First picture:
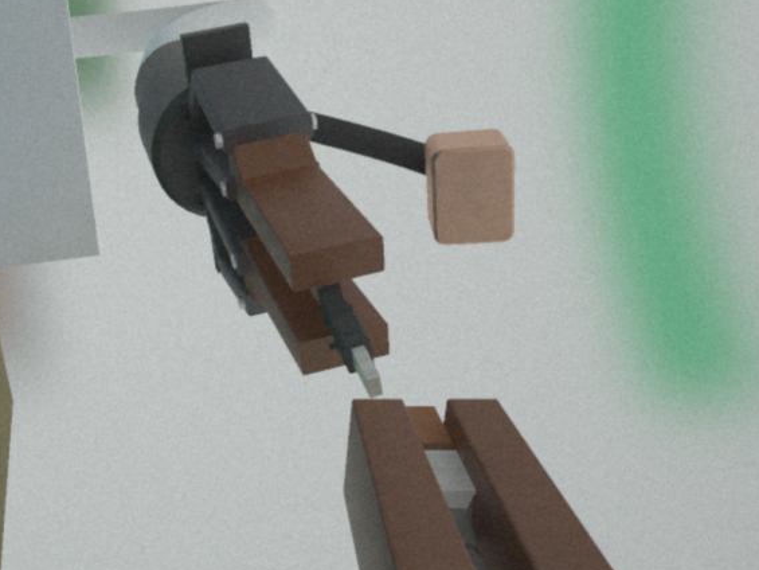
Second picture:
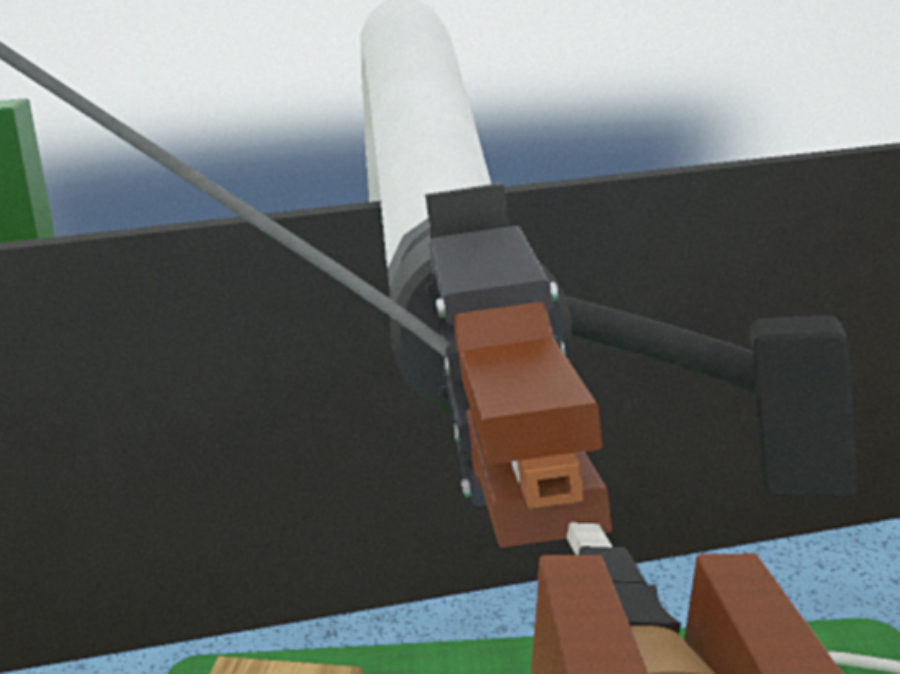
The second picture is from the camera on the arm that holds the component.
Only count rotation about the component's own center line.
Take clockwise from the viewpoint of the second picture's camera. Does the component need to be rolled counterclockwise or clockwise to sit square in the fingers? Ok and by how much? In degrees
6.5° counterclockwise

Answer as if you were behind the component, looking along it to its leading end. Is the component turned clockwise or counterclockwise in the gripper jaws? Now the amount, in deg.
6.5° clockwise

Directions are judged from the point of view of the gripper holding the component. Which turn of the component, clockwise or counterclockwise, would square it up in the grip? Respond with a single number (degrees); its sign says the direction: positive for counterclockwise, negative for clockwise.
6.5
